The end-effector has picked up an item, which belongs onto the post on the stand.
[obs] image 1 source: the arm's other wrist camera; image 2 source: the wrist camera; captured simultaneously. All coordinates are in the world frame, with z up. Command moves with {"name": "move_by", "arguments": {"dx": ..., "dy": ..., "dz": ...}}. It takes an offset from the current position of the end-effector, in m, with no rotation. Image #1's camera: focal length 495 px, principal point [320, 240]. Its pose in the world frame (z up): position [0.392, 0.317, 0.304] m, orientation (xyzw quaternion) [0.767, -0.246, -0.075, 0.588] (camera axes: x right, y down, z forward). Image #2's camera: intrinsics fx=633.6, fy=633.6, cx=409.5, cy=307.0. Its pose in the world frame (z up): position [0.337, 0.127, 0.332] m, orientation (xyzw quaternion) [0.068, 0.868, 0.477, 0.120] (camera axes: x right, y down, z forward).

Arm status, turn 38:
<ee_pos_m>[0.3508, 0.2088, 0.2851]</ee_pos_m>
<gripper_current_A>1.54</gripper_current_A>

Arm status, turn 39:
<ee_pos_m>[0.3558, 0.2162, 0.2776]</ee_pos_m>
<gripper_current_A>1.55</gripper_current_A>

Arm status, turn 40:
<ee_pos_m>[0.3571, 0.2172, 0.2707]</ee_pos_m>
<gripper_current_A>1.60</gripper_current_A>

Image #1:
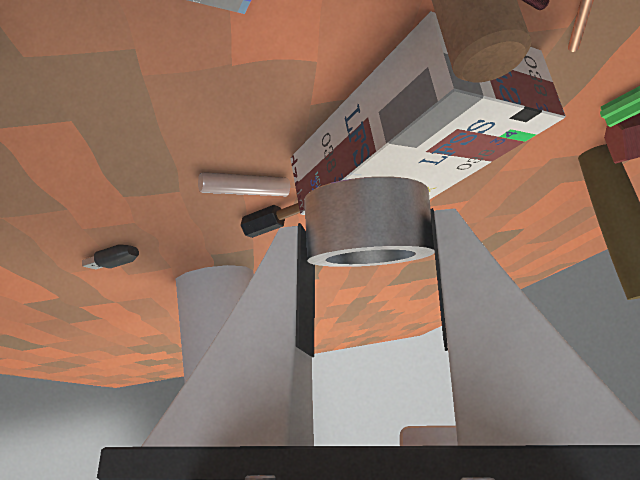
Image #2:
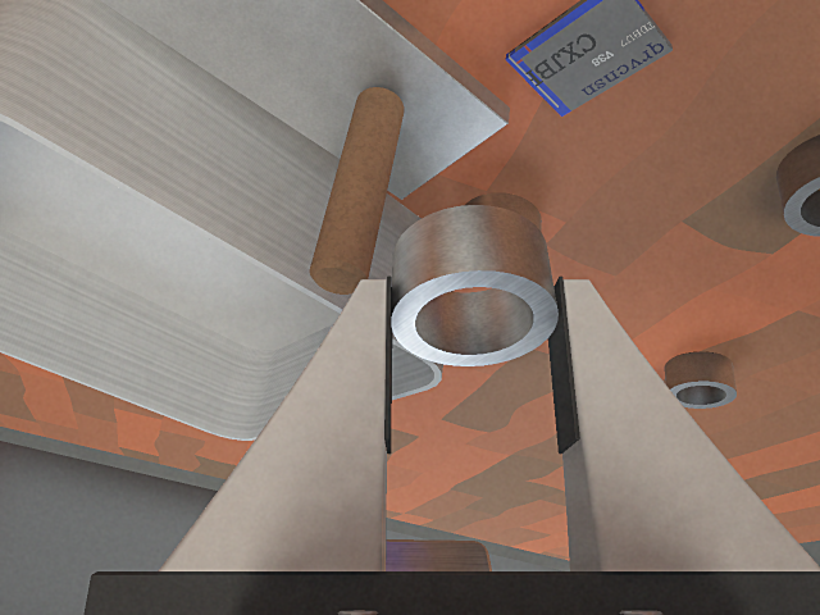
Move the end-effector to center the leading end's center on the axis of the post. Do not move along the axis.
{"name": "move_by", "arguments": {"dx": 0.0336, "dy": 0.0176, "dz": 0.0000}}
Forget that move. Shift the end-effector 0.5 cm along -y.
{"name": "move_by", "arguments": {"dx": 0.0000, "dy": -0.0050, "dz": 0.0000}}
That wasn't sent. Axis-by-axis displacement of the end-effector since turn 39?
[0.0013, 0.0010, -0.0069]
